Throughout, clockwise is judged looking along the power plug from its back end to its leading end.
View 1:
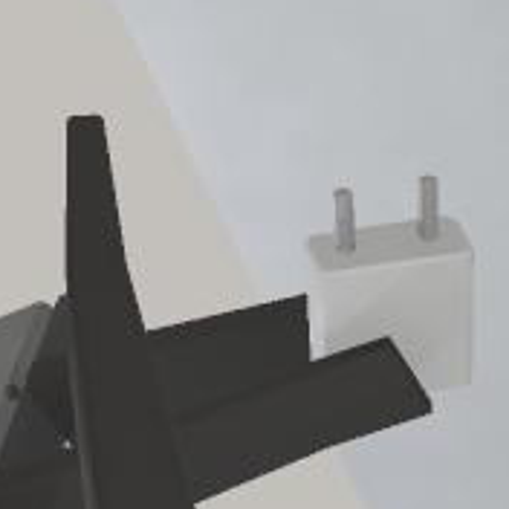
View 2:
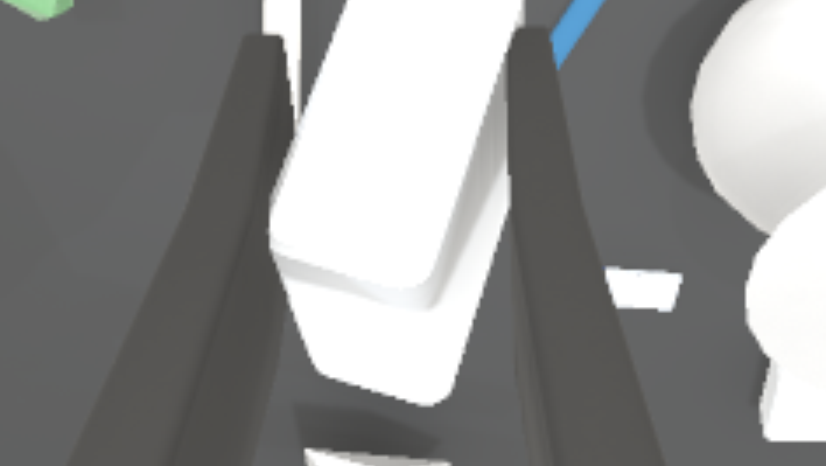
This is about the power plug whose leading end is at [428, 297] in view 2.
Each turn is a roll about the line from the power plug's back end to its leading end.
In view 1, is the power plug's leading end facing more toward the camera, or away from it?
Toward

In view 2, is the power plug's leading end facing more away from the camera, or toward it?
Away

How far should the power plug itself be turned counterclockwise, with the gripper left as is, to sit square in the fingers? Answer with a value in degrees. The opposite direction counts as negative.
17
